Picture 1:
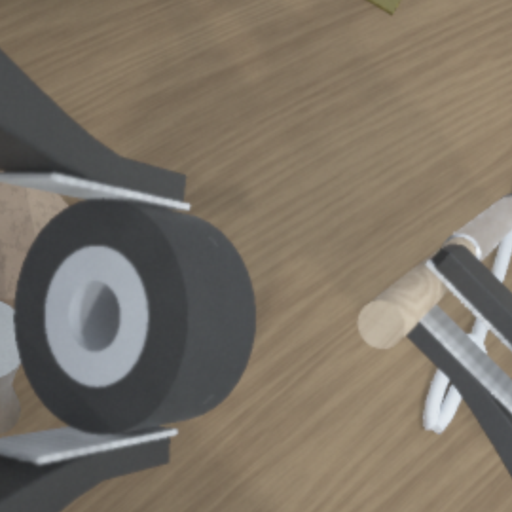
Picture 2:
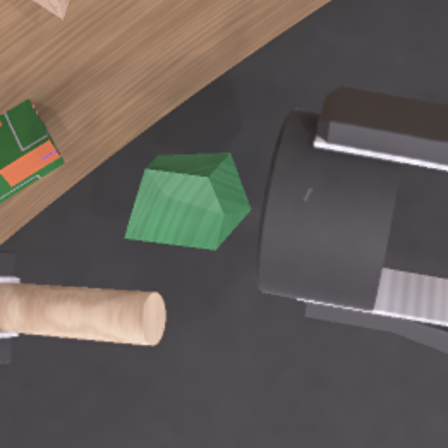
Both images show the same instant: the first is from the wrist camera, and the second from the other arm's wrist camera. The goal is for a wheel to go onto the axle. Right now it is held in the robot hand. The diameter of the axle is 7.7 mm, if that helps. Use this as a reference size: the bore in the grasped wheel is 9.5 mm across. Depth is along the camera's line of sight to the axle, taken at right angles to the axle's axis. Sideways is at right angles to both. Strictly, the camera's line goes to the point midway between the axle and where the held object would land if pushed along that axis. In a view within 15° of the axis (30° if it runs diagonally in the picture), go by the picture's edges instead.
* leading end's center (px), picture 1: (171, 316)
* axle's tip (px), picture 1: (381, 324)
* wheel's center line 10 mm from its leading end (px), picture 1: (134, 316)
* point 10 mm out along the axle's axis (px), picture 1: (362, 342)
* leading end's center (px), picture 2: (275, 199)
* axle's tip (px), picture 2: (154, 318)
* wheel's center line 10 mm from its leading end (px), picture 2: (332, 209)
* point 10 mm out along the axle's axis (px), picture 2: (217, 323)
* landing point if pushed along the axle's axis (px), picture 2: (224, 198)
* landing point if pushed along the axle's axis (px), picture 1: (198, 303)
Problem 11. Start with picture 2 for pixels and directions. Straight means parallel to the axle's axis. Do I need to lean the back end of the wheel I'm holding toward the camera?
Yes.
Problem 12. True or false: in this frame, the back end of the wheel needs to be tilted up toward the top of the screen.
True
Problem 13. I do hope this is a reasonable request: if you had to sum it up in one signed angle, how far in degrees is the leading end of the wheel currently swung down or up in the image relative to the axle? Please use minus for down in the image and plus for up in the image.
+7°
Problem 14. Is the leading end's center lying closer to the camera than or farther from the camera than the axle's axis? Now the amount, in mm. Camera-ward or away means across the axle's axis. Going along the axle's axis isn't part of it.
25.4 mm farther
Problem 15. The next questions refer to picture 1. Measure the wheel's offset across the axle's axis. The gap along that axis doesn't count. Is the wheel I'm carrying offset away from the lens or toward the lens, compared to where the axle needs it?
It's offset away from the lens.
